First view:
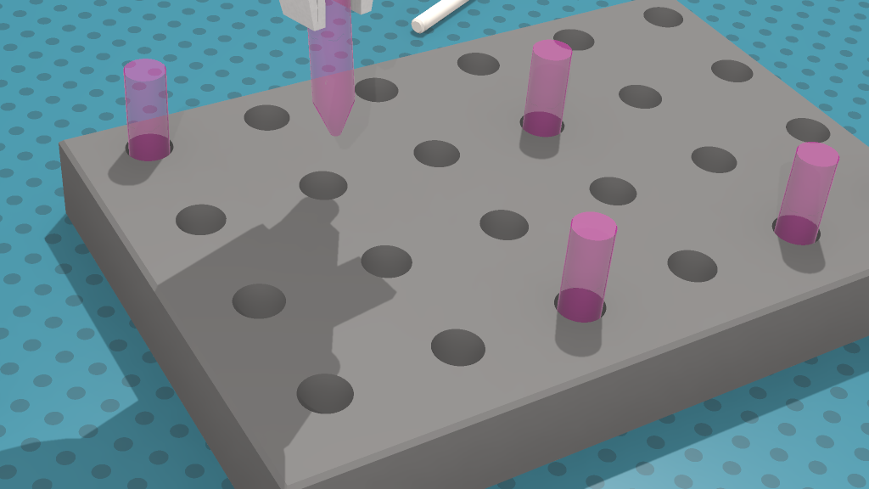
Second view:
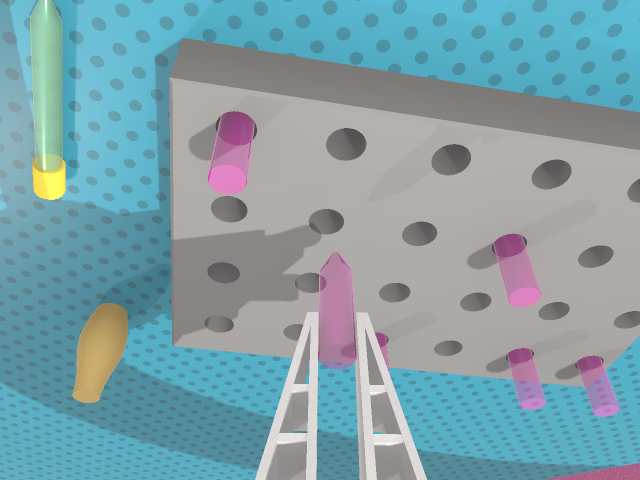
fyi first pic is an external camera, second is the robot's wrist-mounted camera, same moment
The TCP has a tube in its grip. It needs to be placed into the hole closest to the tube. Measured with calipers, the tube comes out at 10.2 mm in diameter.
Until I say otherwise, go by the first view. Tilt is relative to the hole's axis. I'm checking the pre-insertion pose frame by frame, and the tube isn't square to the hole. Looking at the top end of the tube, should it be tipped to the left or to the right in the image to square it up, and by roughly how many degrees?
To the right, about 5°
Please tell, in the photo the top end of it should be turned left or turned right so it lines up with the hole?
right
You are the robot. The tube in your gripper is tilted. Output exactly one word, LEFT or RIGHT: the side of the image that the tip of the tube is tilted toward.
RIGHT
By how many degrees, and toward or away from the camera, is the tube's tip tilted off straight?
6 degrees, toward the camera.
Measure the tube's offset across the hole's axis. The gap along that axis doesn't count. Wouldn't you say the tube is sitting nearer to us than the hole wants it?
No
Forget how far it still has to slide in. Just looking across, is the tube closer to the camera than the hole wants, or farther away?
farther away
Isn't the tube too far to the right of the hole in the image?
Yes
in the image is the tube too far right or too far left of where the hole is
too far right
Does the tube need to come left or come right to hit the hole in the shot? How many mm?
Left, 3 mm
